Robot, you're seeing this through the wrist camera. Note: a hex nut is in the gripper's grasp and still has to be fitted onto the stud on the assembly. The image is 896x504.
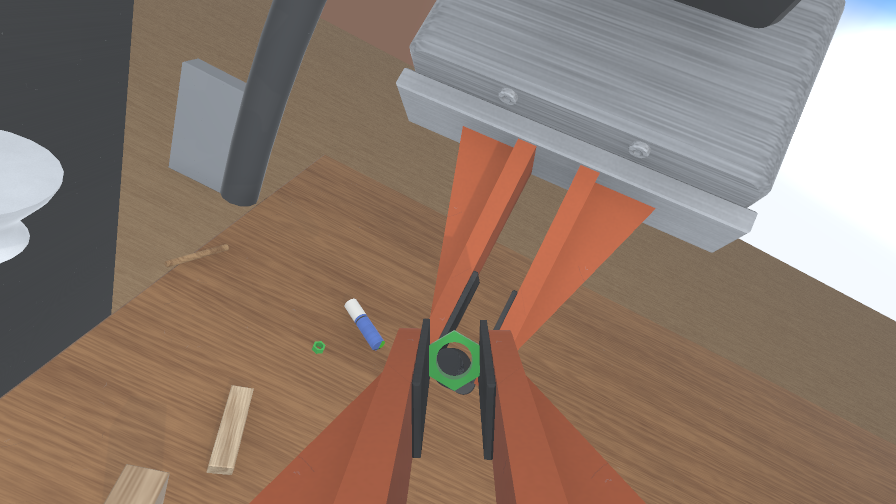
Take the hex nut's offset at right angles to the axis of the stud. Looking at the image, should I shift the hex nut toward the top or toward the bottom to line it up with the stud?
Shift it toward the bottom of the image.
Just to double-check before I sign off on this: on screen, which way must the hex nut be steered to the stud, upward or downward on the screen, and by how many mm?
Downward, 0.7 mm
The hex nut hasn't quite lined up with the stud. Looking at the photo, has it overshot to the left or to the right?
It has overshot to the right.
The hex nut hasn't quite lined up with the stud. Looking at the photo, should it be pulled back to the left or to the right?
It should be pulled back to the left.
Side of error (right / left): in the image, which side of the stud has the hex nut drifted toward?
Right
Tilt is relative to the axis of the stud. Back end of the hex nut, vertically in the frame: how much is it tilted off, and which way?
10.5°, down
